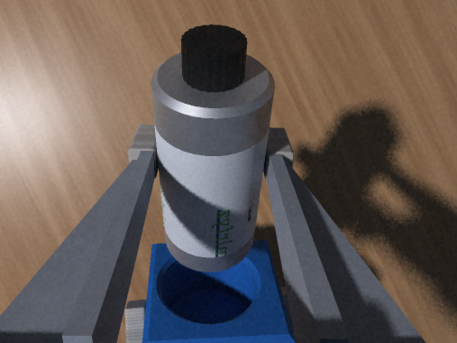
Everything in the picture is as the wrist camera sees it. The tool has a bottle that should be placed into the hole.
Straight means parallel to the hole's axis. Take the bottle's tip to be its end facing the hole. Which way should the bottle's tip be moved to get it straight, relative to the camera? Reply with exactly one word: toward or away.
toward
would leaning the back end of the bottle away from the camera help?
yes
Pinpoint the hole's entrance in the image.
(209, 280)
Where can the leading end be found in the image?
(209, 235)
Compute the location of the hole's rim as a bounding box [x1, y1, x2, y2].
[160, 248, 256, 320]
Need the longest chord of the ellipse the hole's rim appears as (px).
96 px
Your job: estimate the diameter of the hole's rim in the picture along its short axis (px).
72 px
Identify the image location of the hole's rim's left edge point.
(161, 279)
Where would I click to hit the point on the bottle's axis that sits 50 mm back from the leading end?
(211, 150)
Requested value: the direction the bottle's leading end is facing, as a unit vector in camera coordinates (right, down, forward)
[-0.04, 0.76, 0.65]
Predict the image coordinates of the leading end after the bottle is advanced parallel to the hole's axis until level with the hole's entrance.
(208, 281)
